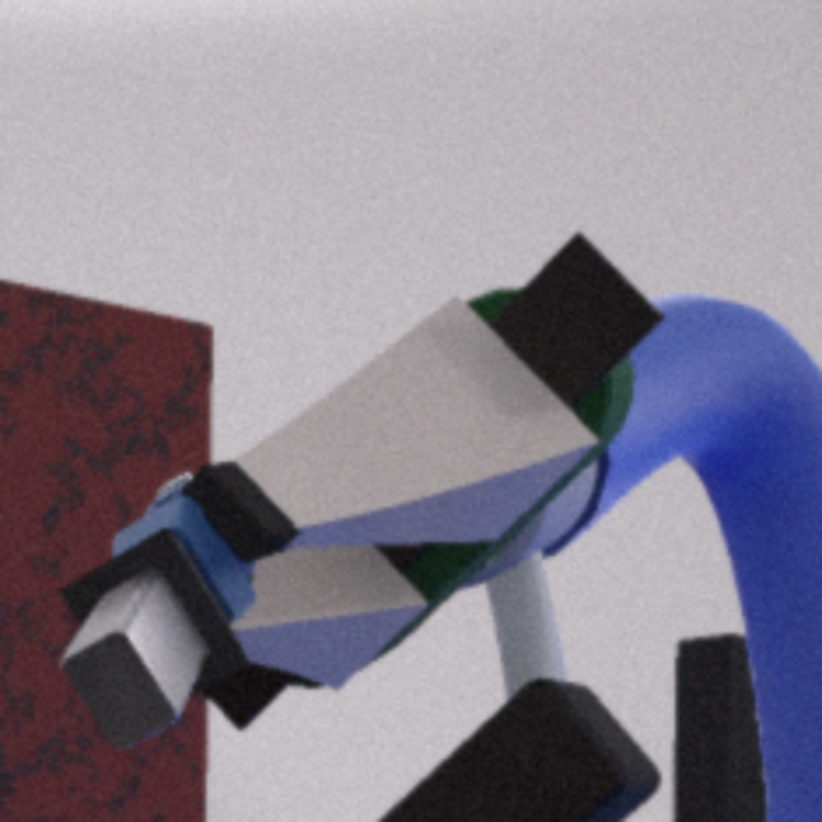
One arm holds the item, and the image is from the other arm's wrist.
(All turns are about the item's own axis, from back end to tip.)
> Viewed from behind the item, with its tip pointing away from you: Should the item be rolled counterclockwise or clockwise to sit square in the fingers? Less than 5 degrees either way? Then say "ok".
Clockwise
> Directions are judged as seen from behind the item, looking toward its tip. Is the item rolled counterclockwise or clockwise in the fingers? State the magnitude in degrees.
Counterclockwise, 16.5 degrees
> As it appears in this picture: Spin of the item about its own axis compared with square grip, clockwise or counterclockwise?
Clockwise
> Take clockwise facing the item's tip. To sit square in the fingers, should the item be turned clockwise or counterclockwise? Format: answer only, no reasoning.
Counterclockwise
